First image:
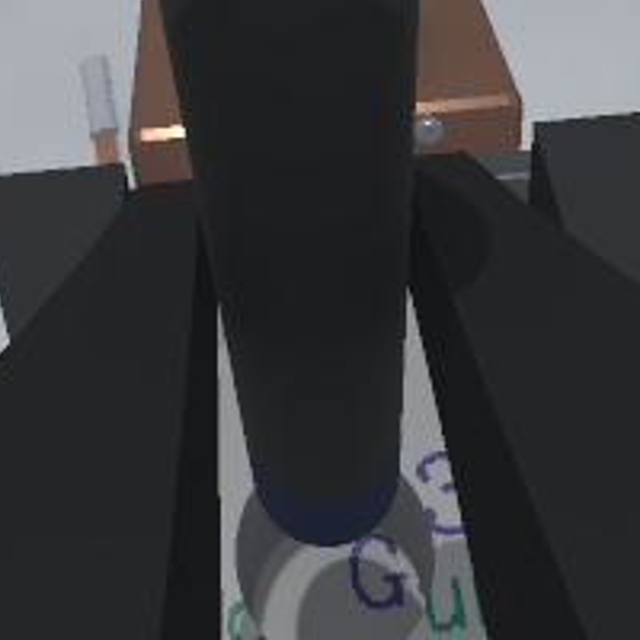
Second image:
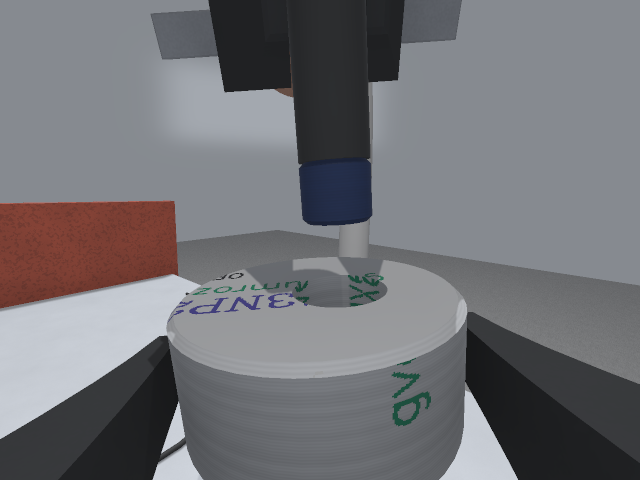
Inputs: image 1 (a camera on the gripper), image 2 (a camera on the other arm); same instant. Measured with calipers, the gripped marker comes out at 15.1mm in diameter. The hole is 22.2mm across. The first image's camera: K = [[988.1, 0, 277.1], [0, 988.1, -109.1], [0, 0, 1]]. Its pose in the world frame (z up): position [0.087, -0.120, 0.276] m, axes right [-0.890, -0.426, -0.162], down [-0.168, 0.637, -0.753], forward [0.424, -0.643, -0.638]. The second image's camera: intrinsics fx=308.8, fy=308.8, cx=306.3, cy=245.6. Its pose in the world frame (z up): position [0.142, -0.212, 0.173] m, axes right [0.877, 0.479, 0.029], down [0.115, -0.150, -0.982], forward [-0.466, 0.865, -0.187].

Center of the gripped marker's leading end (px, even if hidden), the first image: (325, 466)
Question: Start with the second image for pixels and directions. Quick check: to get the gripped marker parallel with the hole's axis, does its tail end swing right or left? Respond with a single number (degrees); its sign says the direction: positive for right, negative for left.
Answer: 0.0
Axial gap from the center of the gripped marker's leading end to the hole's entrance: 16 mm
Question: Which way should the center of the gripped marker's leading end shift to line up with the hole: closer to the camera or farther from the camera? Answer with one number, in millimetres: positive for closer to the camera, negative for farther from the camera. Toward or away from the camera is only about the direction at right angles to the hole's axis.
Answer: -2
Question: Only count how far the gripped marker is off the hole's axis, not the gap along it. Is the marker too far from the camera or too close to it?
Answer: Too close to the camera, by 2 mm.
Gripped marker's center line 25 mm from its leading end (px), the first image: (317, 351)
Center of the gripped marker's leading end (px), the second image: (337, 221)
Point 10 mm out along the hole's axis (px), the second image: (336, 247)
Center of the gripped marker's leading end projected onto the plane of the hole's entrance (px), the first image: (330, 524)
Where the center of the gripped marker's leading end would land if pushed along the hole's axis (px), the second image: (341, 292)
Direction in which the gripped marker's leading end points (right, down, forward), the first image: [0.06, 0.77, 0.64]
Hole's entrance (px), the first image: (334, 548)
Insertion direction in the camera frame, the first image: [0.06, 0.77, 0.63]
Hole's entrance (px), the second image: (339, 289)
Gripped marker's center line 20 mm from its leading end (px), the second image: (332, 124)
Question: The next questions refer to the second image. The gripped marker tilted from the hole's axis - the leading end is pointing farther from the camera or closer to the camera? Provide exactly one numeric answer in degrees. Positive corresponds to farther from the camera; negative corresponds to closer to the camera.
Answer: 0.0
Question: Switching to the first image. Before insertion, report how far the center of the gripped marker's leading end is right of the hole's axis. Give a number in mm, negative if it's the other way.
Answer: 0
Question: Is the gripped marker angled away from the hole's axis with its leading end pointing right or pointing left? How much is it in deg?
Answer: 0.0°
